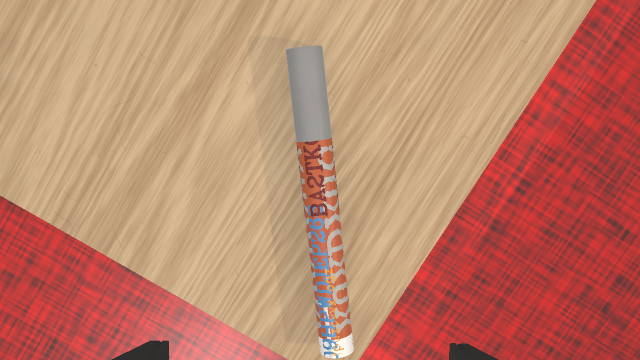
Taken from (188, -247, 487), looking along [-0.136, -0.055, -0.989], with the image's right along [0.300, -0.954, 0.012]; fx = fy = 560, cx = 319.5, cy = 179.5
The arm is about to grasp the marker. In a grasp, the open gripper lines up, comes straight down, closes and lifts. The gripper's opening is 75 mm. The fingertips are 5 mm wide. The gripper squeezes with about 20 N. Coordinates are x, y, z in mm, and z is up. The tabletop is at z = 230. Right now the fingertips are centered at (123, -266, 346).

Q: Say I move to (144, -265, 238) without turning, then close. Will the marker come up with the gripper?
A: Yes.

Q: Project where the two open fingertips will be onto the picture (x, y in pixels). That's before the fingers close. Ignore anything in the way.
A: (239, 201) and (404, 204)

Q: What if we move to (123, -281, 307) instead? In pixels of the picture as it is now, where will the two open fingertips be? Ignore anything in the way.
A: (240, 310) and (462, 312)

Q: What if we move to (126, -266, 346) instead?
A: (171, 341) and (451, 344)

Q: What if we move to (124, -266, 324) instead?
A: (187, 314) and (431, 317)
